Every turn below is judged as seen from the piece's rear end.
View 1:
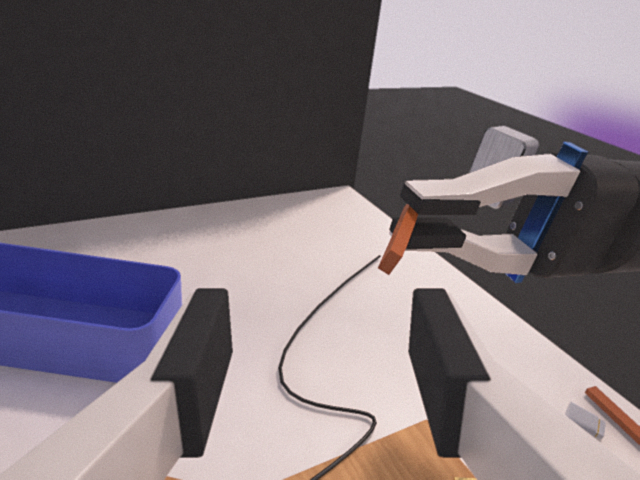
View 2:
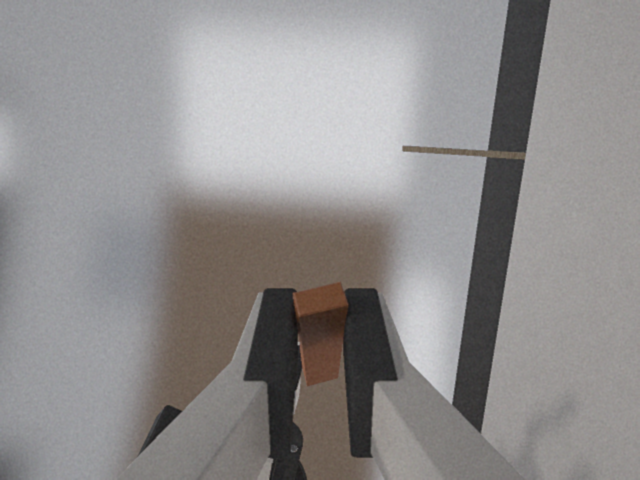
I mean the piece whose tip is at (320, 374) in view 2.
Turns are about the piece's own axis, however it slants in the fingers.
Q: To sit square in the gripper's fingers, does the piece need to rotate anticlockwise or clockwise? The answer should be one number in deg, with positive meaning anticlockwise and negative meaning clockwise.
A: -15
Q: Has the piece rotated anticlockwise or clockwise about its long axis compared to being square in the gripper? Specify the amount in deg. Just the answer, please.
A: Anticlockwise, 15 degrees
